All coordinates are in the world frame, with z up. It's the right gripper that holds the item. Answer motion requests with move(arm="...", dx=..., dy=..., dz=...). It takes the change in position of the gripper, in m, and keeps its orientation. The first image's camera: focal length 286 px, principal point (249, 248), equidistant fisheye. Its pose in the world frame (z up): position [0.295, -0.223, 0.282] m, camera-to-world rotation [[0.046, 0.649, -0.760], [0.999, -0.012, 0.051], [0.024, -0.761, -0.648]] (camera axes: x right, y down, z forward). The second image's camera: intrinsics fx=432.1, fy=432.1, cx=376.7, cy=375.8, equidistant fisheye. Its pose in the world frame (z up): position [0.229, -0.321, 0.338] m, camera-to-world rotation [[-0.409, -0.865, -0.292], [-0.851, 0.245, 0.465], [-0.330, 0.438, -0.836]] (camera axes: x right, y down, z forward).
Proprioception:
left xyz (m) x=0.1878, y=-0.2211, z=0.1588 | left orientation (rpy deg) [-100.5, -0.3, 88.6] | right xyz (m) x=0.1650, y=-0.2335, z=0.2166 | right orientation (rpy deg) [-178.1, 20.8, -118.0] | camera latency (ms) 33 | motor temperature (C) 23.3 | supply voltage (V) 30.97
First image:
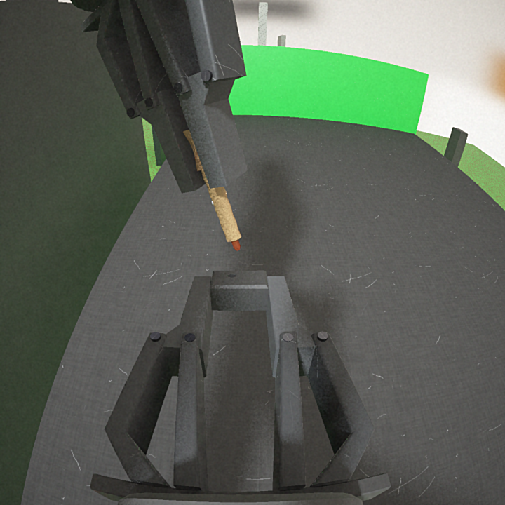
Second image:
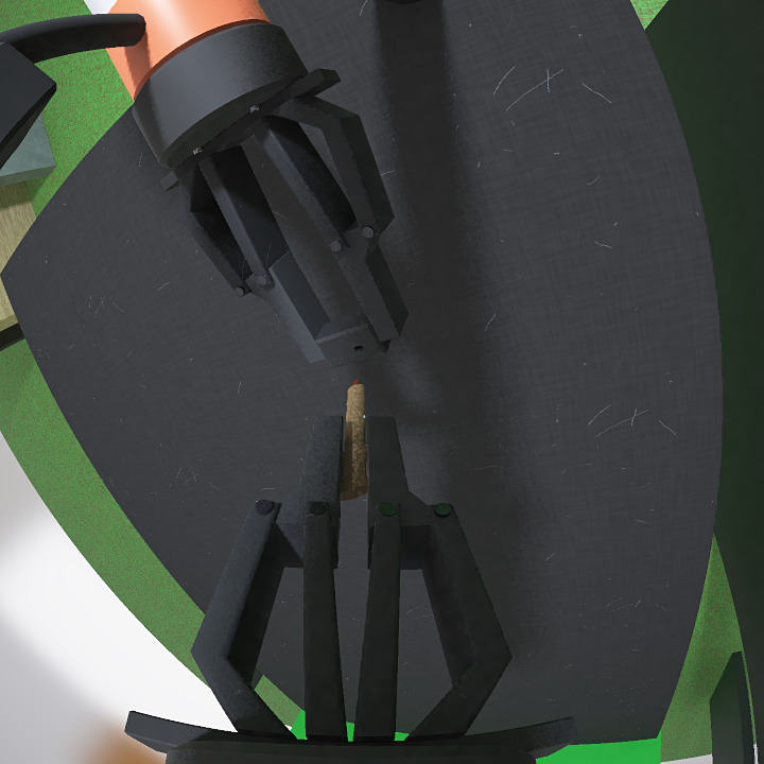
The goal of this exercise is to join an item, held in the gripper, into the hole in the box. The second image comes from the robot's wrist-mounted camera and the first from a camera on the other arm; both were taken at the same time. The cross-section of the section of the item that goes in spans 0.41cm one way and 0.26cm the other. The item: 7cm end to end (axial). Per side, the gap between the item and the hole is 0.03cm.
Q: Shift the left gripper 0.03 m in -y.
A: move(arm="left", dx=0.0000, dy=-0.0300, dz=0.0000)
